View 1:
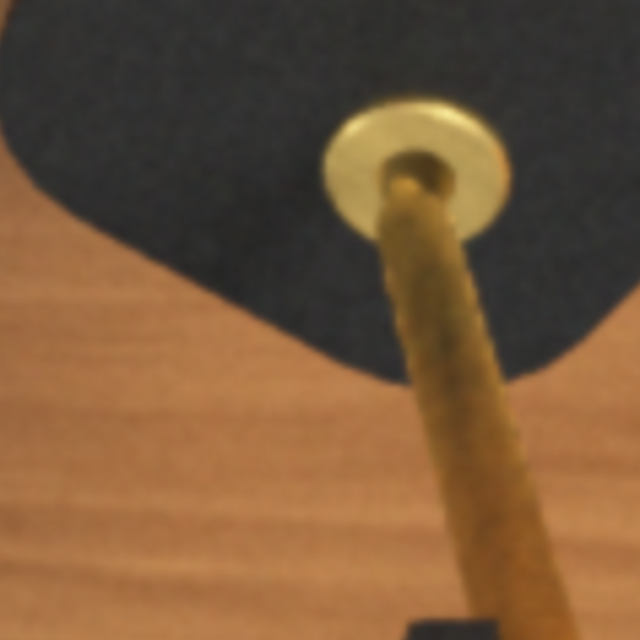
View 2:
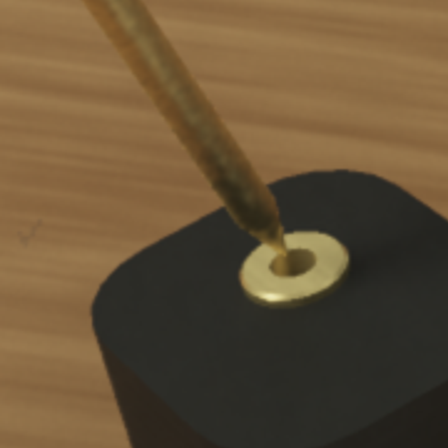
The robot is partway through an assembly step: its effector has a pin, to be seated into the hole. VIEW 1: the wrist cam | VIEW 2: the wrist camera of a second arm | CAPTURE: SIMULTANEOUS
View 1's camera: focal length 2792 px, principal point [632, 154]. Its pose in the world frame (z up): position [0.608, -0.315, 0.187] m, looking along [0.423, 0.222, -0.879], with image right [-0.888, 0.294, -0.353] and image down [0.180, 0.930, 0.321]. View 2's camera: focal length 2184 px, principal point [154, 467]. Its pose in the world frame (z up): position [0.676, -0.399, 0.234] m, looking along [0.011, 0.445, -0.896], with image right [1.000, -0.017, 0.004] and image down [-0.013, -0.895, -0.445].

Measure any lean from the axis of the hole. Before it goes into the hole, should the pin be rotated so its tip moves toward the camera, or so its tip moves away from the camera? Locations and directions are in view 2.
It should be rotated so its tip moves toward the camera.
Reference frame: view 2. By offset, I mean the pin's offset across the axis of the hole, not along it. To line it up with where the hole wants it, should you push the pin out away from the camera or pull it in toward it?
Push out
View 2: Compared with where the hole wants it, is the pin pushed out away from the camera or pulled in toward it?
Pulled in
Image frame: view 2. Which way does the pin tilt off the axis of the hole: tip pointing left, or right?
right
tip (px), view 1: [400, 180]
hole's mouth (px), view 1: [415, 182]
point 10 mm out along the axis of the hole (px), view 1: [405, 284]
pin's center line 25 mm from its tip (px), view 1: [453, 371]
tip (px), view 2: [285, 254]
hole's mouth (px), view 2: [293, 262]
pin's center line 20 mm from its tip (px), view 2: [195, 122]
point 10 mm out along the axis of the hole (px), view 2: [274, 184]
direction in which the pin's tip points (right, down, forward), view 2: [0.48, 0.57, 0.67]
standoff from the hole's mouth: 3.0 mm
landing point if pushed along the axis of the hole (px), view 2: [290, 277]
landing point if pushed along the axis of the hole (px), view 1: [403, 151]
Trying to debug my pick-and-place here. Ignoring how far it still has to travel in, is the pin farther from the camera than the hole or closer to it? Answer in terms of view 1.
Closer
